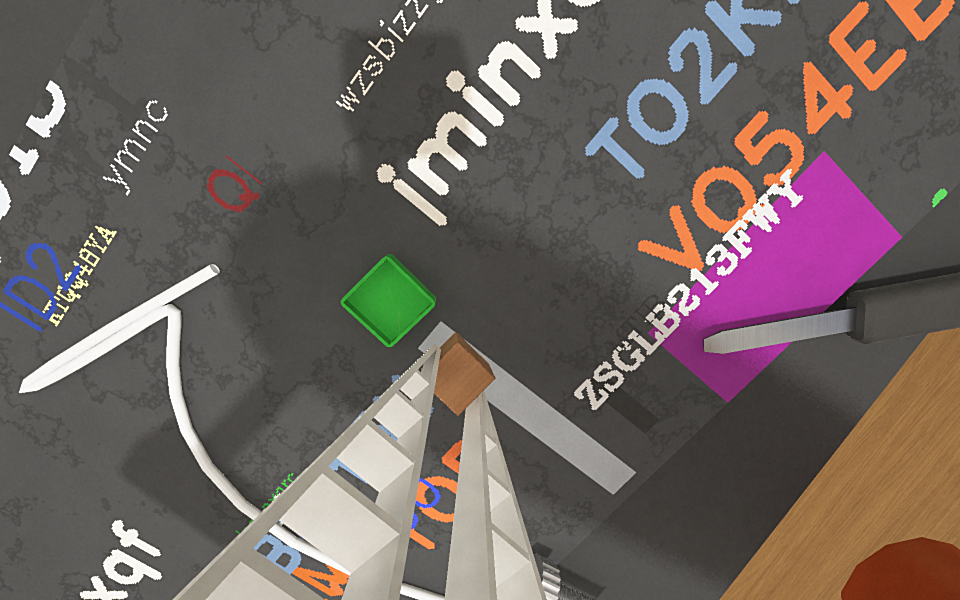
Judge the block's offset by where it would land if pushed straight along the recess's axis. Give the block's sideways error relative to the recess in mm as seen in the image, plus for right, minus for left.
+33 mm
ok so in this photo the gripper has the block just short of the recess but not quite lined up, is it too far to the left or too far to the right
too far to the right
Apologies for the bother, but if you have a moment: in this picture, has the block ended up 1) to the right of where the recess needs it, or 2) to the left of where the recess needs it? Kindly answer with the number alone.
1
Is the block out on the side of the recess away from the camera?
Yes
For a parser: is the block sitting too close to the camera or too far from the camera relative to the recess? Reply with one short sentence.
It is too far from the camera.
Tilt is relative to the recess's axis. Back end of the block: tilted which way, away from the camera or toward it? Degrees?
Toward the camera, 10.2°
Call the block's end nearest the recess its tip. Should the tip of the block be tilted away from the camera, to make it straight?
No
